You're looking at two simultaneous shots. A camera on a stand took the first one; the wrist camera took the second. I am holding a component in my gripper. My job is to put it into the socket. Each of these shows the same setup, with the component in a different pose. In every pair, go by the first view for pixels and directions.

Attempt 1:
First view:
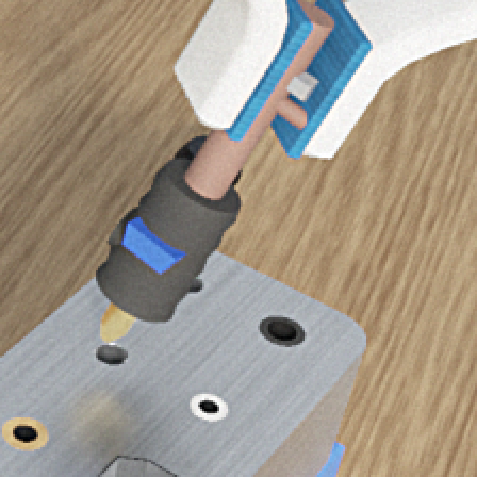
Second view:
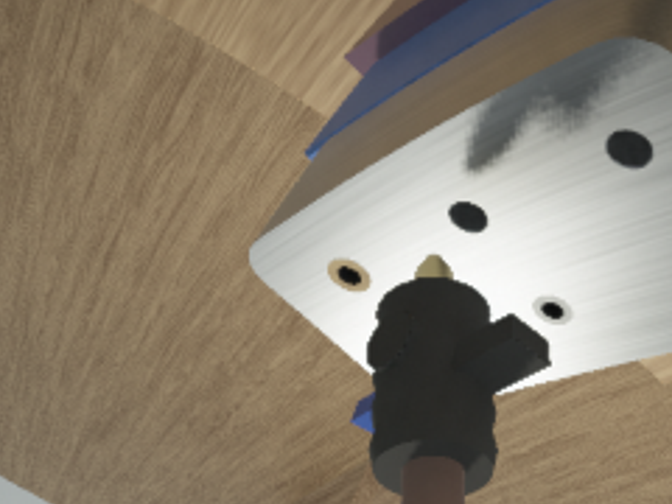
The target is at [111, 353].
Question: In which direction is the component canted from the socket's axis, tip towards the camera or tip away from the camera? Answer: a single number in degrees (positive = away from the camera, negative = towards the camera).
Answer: -7

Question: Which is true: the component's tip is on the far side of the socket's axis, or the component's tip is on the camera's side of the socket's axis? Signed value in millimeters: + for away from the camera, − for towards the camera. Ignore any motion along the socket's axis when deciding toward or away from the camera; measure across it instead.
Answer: -4.1
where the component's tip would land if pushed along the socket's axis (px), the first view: [100, 366]

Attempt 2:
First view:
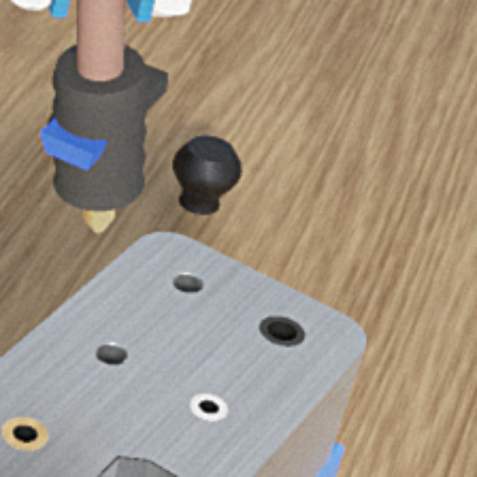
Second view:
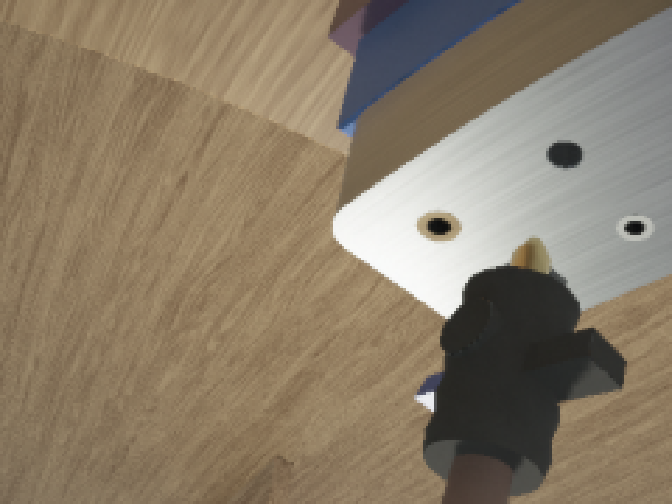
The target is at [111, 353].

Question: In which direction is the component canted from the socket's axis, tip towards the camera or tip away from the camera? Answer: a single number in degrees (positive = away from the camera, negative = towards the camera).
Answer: 7

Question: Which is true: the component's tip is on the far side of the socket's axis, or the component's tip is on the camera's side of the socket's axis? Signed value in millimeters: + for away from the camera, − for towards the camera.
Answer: 2.6
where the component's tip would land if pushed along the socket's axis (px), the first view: [78, 338]

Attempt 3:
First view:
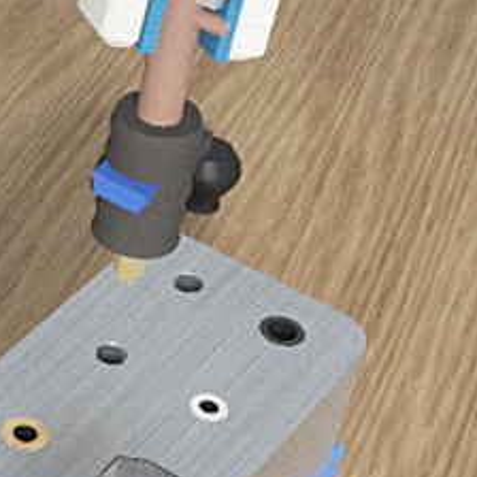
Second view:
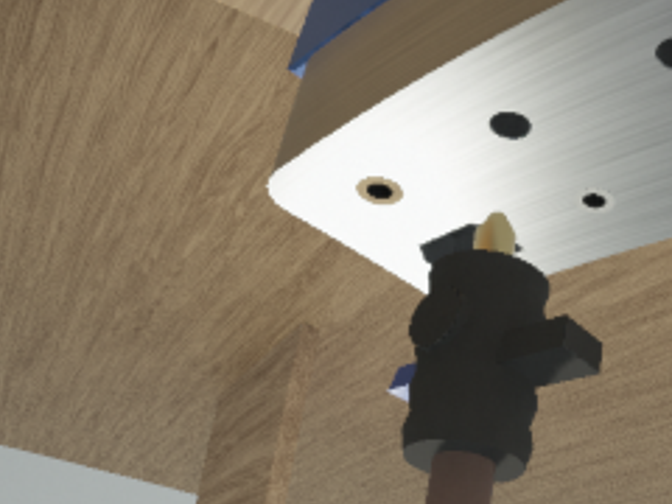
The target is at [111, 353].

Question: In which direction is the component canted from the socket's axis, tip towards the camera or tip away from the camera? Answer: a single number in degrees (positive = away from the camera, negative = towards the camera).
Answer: 0

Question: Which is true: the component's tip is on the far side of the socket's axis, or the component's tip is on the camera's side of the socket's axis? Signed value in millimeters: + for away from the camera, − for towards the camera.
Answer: 0.1
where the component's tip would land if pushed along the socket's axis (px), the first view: [111, 353]

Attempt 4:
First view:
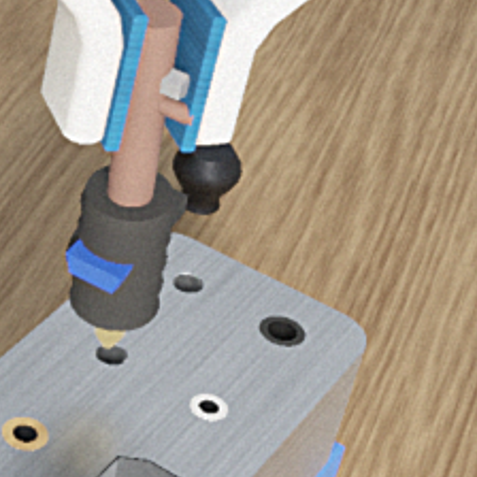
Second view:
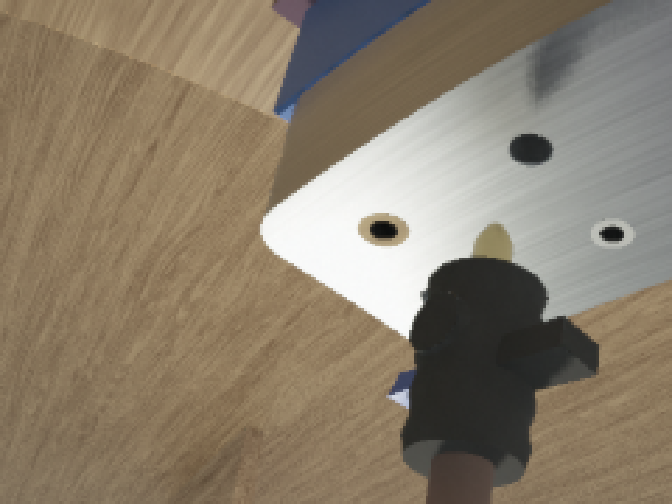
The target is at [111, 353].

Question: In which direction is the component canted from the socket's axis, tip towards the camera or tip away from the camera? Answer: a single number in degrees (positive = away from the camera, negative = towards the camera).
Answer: 5

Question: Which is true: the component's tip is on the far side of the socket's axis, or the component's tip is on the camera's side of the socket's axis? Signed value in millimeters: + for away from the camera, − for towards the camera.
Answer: -8.3
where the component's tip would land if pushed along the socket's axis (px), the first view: [100, 381]

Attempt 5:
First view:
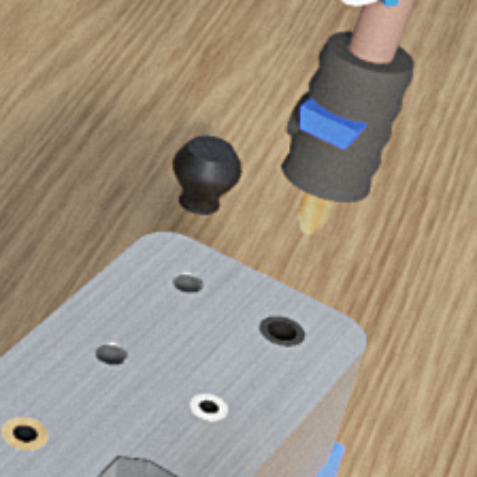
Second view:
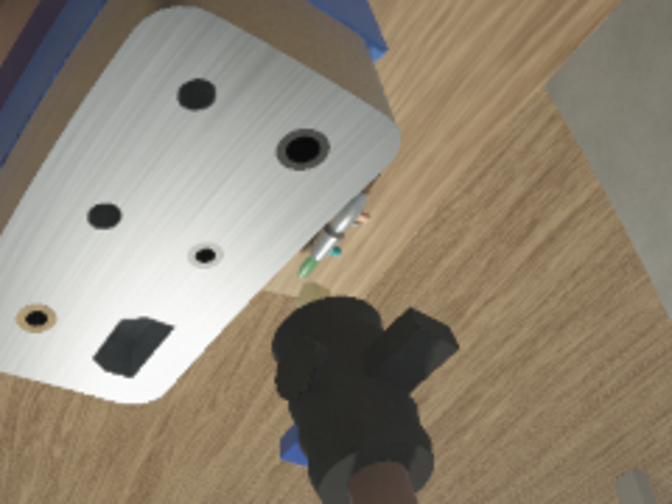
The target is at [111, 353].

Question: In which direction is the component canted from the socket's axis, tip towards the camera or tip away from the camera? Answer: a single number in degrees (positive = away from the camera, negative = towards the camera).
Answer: -5

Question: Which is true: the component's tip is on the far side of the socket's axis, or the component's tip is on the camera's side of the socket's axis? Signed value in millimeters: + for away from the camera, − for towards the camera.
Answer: 13.5
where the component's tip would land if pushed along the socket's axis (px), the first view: [274, 347]

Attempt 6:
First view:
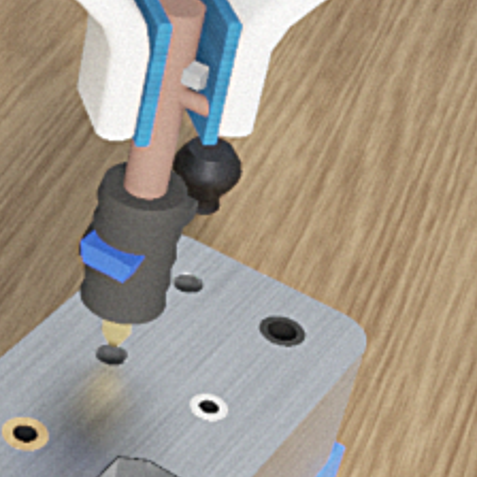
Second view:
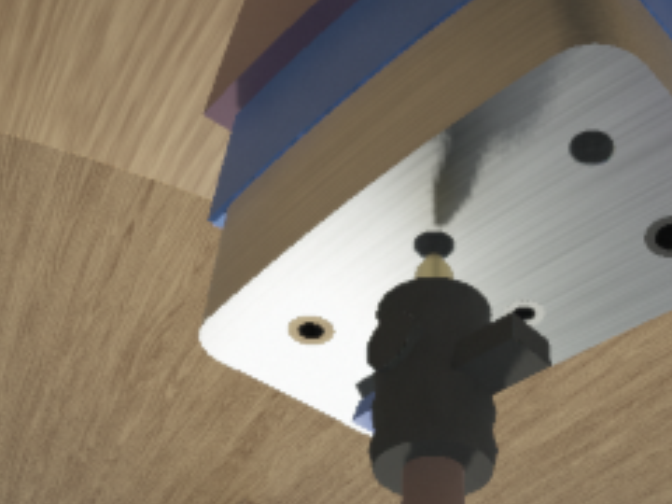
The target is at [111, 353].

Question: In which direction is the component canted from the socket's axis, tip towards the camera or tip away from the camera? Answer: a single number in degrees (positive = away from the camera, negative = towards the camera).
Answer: 0

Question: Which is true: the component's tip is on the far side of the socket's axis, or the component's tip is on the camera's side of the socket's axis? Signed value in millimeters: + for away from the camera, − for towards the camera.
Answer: 0.0
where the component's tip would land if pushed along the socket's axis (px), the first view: [111, 353]
